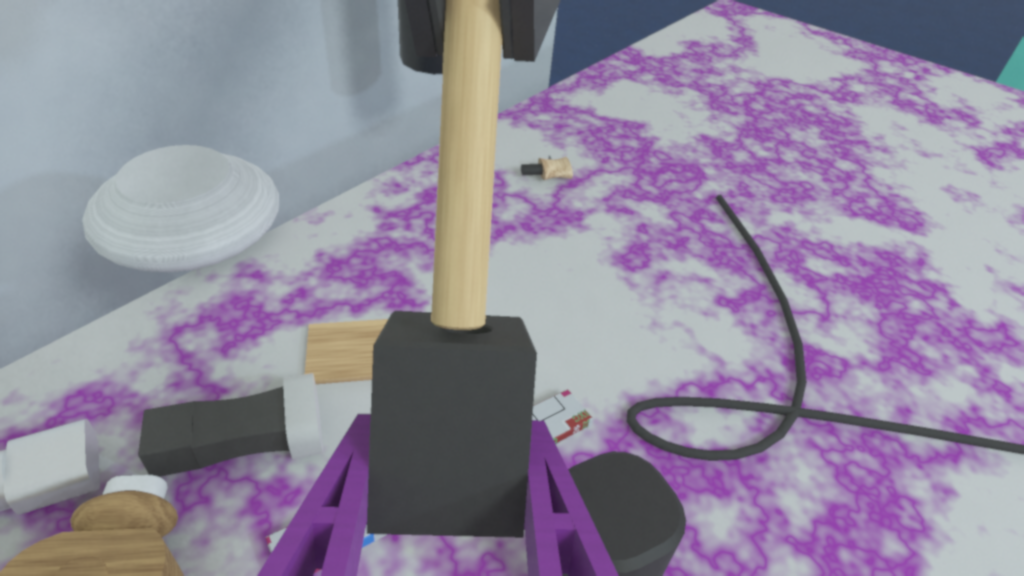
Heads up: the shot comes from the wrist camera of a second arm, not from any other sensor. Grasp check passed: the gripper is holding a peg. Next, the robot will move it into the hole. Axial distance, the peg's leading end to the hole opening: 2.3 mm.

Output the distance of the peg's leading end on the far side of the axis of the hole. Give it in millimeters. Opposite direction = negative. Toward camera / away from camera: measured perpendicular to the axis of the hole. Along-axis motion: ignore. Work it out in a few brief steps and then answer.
Tip at (457, 324), hole at (466, 327)
Gap along the axis ≈ 2.3 mm
Pushed straight in, it lands at (457, 337)
Its miss has a component of 9.8 px closer to the camera
Scale that way ≈ 1.2 px/mm
Offset = 9.8 / 1.2 = 8.2 mm
Final answer: -8.2

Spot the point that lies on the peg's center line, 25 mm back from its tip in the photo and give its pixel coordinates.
(465, 182)

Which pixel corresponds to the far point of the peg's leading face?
(458, 319)

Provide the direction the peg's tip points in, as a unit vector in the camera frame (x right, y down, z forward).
[-0.07, 0.99, 0.15]

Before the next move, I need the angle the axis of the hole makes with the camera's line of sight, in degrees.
78

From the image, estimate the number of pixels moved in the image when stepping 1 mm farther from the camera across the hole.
1.1

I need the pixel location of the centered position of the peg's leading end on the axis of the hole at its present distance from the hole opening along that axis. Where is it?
(466, 315)
